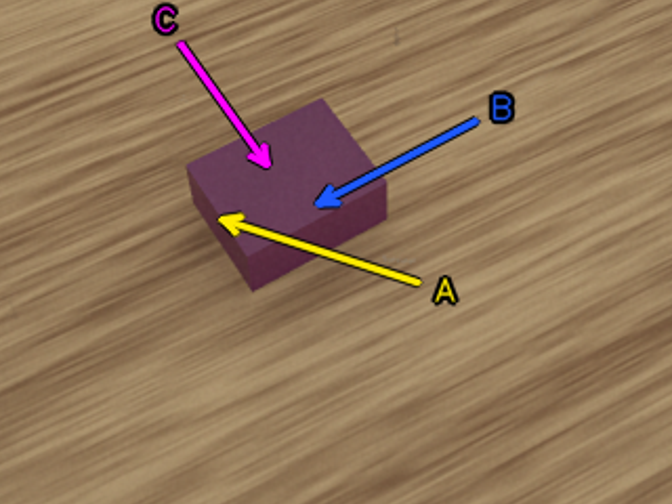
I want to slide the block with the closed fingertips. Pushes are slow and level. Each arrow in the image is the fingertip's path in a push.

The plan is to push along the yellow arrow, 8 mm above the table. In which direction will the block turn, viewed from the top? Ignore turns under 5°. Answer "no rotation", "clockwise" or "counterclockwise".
clockwise
